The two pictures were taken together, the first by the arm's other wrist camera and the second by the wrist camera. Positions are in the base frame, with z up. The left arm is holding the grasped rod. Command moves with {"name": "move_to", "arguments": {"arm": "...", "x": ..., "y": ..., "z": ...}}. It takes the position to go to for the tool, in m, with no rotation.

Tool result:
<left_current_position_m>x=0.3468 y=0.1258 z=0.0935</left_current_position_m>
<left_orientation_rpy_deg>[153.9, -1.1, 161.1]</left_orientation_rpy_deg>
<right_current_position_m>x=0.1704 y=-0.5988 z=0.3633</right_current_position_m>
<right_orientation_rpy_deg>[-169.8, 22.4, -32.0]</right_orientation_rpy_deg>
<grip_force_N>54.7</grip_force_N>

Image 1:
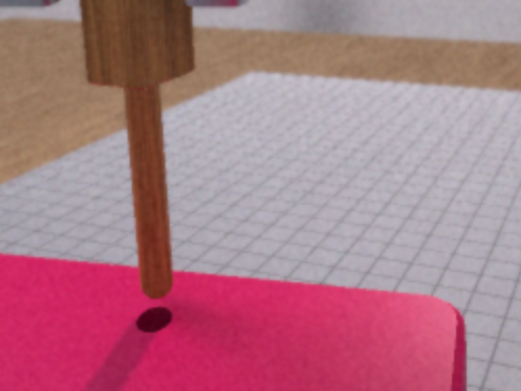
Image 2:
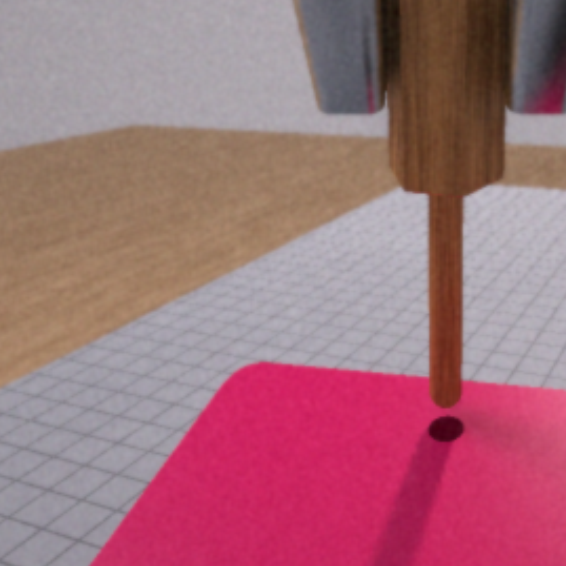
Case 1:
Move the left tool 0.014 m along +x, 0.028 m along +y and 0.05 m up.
{"name": "move_to", "arguments": {"arm": "left", "x": 0.3608, "y": 0.1538, "z": 0.1435}}
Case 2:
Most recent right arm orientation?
[-169.8, 22.4, -32.0]
